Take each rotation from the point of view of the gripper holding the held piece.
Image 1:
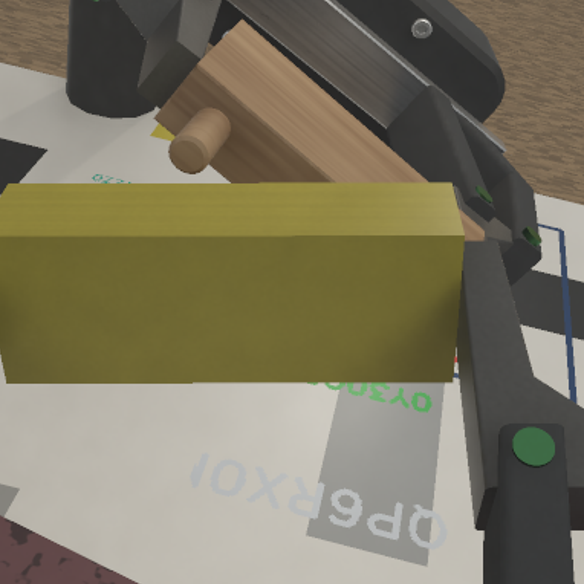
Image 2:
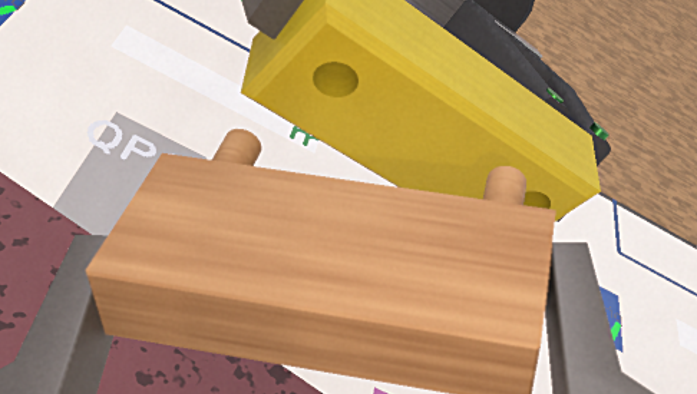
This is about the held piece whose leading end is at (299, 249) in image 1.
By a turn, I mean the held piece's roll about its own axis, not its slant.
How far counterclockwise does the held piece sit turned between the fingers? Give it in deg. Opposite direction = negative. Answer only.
-2
